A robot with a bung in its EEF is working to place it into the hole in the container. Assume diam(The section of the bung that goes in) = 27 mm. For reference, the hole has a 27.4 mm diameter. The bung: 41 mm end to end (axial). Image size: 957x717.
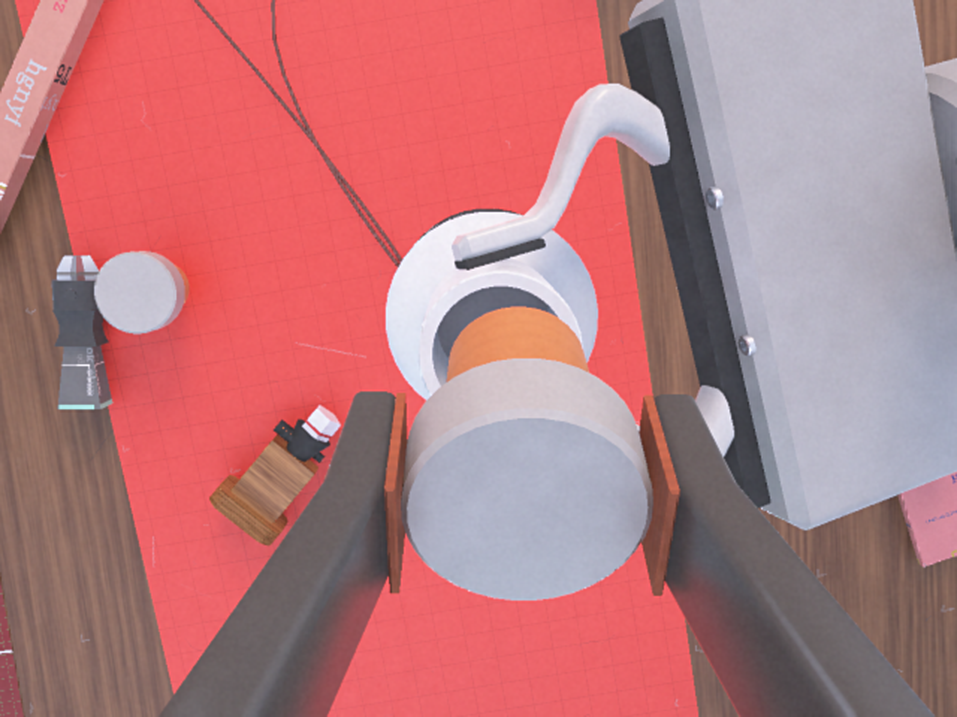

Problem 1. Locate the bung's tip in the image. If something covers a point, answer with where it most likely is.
(516, 366)
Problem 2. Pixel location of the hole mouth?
(500, 354)
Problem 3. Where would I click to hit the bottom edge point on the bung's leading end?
(515, 421)
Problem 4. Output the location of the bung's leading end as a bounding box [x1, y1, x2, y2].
[449, 307, 584, 421]
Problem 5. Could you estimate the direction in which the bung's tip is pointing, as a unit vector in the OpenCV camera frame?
[0.00, -0.53, 0.85]
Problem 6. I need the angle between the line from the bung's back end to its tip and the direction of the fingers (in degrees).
0
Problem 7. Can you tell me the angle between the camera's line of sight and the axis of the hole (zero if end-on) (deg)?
10
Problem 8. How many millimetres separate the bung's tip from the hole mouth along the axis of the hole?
Unclear from nearly end-on: roughly 6 to 26 mm. A side view would help.
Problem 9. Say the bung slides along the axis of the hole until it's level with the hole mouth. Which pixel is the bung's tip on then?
(512, 353)
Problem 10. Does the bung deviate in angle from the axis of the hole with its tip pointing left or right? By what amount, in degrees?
1° right
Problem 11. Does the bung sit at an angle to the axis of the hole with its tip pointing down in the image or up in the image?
up
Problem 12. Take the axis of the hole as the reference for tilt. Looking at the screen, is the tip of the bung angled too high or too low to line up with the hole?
Too high
